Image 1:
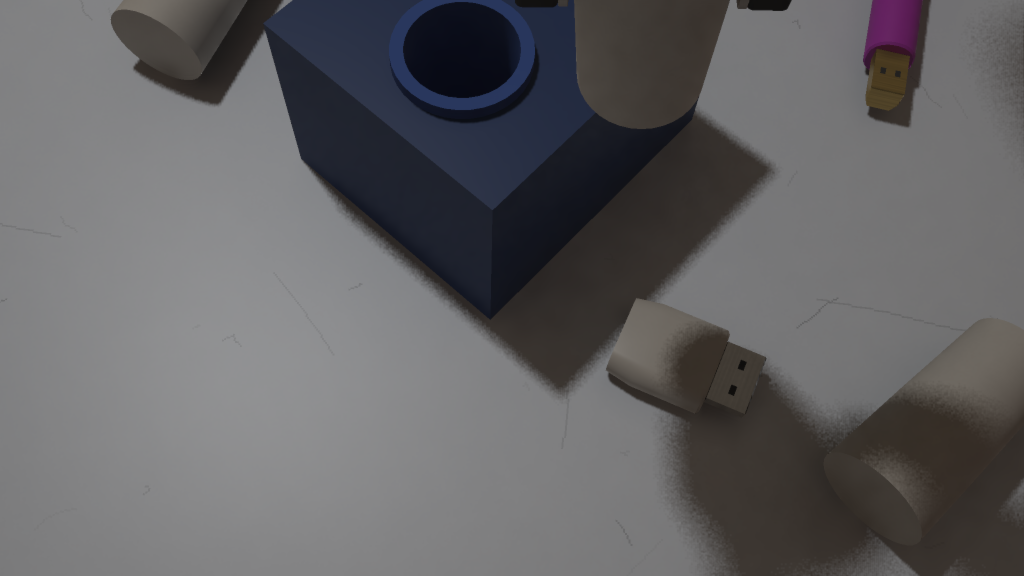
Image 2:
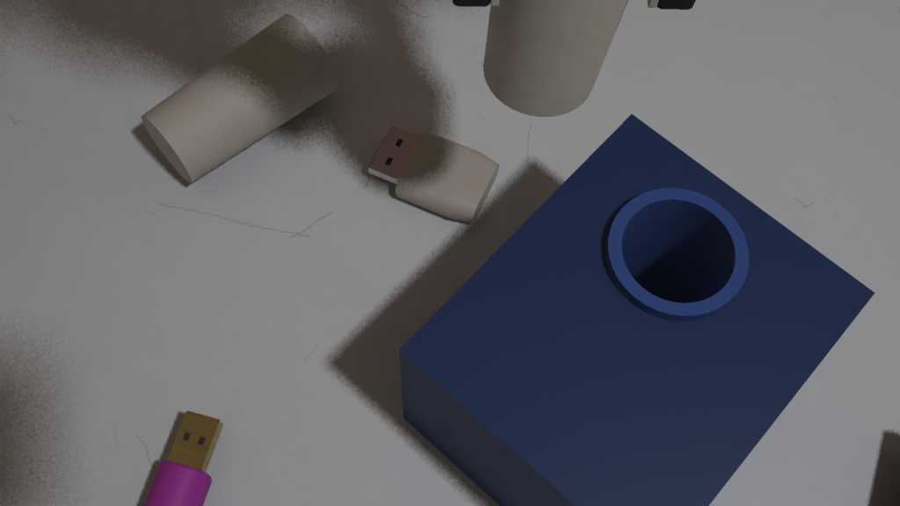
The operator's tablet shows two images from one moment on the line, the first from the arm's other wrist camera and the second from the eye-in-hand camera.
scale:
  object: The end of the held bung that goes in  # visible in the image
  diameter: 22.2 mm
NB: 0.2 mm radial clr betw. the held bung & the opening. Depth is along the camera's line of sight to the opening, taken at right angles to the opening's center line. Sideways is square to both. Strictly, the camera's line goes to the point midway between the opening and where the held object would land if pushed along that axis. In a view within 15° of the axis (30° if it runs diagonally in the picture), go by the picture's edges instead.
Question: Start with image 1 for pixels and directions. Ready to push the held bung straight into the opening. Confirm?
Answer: Not yet. Swing the held bung's upper end 3.1 deg to the right and 4.4 deg away from the viewer, pivoting on its leading end. Shift the held bung 31.3 mm to the left and 21.1 mm away from the viewer. Then slide it straight in.
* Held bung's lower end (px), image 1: (640, 73)
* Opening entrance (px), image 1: (462, 48)
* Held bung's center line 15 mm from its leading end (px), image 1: (647, 18)
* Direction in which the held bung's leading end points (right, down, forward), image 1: [0.04, 0.35, 0.93]
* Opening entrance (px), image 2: (678, 249)
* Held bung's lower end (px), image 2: (538, 71)
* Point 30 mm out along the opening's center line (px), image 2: (721, 175)
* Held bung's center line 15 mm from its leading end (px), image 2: (553, 14)
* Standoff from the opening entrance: 25.7 mm
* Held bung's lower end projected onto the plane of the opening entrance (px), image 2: (525, 144)
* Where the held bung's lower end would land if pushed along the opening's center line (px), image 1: (621, 157)
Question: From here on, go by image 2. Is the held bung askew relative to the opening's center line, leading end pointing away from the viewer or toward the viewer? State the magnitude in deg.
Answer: Toward, 5.1 deg
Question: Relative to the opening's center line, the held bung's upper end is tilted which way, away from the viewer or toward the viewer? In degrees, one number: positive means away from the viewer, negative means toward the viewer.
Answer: 5.1
